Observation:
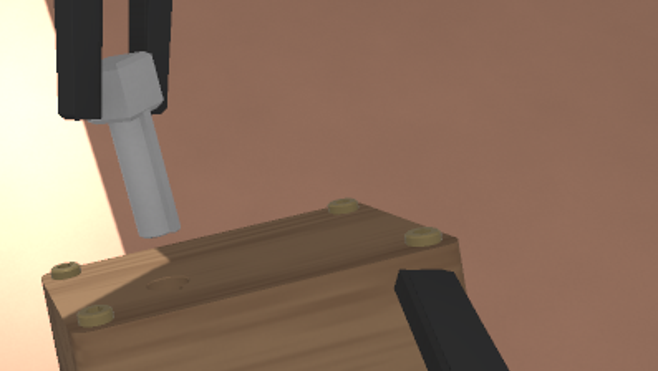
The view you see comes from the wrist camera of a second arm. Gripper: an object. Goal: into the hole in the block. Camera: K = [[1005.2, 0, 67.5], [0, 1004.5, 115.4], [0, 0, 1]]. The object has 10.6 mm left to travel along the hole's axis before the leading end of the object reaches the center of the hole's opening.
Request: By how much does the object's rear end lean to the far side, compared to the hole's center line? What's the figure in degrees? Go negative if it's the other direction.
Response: -4.3
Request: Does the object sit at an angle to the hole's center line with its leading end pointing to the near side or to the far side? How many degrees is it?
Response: Far side, 4.3°
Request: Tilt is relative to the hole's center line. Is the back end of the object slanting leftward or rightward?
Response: It slants leftward.
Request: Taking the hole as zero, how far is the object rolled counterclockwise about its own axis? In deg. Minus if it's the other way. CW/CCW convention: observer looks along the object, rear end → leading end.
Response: 38.8
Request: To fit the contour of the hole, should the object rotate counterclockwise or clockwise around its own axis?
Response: Clockwise
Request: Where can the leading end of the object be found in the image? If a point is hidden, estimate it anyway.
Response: [158, 231]
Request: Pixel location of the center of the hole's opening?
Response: [167, 283]
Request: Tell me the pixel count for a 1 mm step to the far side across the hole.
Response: 1.4
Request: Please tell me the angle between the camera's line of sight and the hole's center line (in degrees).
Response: 73.8°
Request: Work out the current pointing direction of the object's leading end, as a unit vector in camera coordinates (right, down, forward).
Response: [0.27, 0.95, 0.17]
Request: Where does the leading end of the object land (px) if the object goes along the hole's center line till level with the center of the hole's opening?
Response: [167, 282]
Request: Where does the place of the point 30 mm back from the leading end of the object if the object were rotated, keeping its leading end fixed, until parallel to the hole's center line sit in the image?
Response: [129, 82]
